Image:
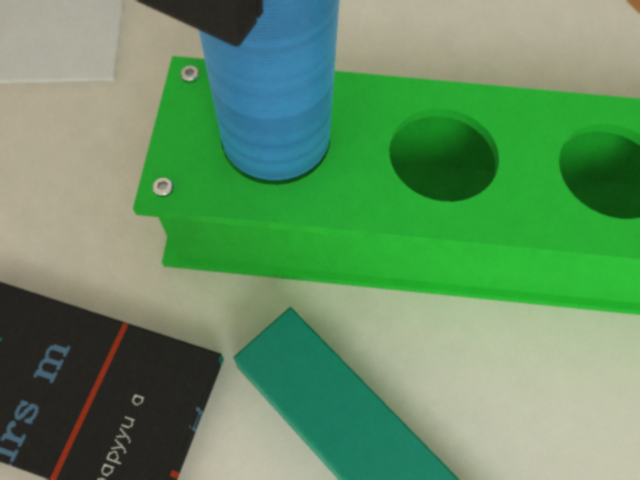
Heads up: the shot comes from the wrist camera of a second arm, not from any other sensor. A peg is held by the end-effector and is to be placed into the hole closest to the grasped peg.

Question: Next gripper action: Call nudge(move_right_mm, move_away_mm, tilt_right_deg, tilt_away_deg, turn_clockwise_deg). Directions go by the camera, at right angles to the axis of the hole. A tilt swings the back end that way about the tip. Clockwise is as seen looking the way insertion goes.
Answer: nudge(-0.1, -0.1, 0, 0, 0)

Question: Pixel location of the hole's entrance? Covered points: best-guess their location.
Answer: (275,137)

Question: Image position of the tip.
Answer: (275,133)

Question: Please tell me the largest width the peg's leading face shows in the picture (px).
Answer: 108 px

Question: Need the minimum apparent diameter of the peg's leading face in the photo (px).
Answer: 90 px

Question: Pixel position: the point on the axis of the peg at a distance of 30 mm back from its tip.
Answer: (269,34)

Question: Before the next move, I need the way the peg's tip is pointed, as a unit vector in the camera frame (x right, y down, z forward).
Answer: [-0.02, 0.42, 0.91]

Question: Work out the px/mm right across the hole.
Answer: 4.5

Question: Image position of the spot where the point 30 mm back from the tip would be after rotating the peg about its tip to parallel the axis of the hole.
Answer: (268,34)

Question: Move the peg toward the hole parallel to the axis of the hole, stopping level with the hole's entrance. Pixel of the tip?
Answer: (276,137)
